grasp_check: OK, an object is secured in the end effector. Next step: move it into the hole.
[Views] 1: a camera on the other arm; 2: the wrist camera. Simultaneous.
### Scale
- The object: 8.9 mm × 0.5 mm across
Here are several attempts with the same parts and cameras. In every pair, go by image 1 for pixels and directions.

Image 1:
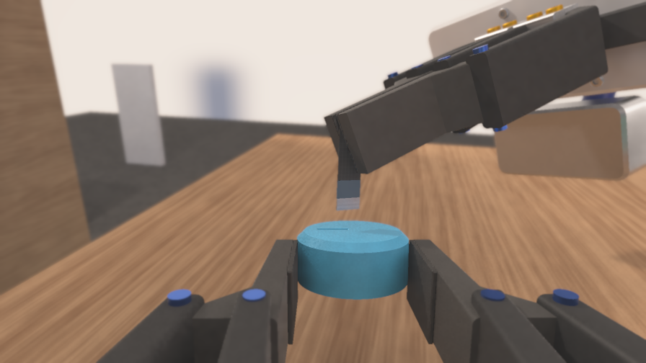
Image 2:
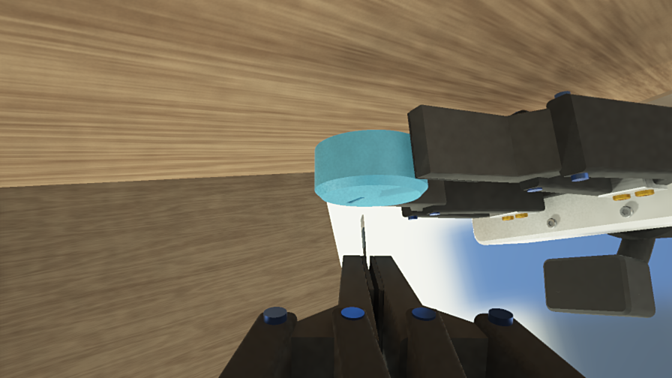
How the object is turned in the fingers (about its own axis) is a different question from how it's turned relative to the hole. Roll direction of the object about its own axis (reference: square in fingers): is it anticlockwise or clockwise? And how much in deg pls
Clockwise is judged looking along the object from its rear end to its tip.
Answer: anticlockwise, 1°
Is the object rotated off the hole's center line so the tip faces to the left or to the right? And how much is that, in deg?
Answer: left, 2°
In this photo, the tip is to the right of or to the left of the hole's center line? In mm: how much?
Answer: right, 5 mm
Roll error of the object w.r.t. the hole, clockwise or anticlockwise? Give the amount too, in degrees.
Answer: anticlockwise, 28°
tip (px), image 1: x=347, y=209
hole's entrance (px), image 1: x=332, y=229
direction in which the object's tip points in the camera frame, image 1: [-0.04, 0.99, 0.13]

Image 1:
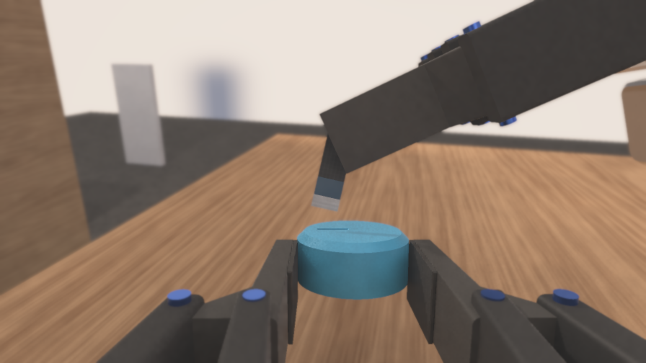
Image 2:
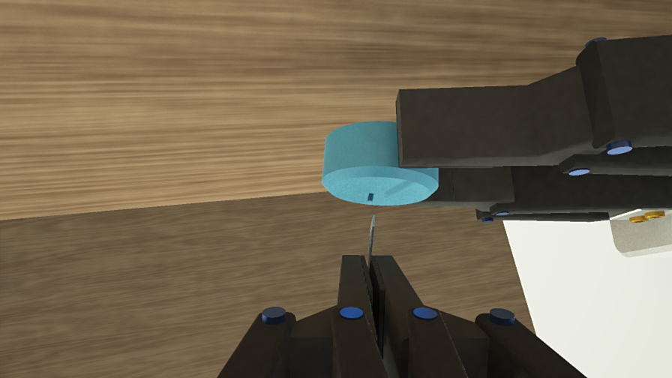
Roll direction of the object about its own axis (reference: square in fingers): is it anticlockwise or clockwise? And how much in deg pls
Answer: 0°
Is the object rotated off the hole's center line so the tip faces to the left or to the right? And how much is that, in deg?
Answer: left, 13°
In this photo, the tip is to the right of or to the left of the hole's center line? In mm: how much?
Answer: left, 3 mm
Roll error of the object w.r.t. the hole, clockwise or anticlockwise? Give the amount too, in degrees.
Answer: 0°
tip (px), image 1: x=324, y=208
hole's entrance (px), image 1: x=332, y=229
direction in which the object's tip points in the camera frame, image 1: [-0.22, 0.97, 0.04]

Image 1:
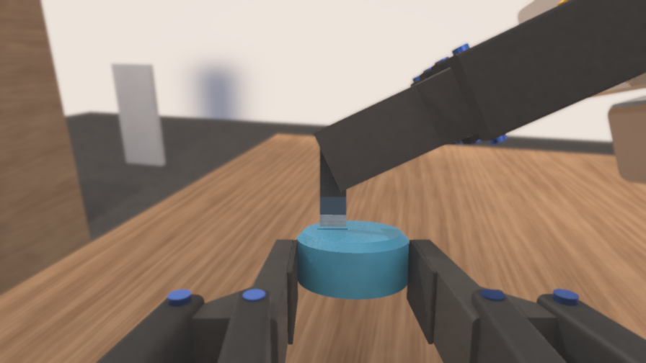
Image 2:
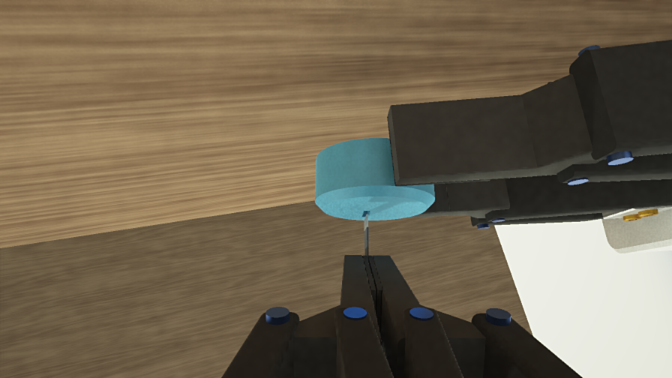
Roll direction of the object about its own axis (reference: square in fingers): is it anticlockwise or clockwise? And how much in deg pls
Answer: 0°
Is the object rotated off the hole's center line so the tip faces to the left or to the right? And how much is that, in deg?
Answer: 0°
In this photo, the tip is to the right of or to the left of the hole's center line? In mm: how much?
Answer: 0 mm
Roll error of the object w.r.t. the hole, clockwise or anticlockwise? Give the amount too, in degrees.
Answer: 0°
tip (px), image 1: x=332, y=226
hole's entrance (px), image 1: x=332, y=229
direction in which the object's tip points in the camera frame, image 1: [0.00, 1.00, 0.10]
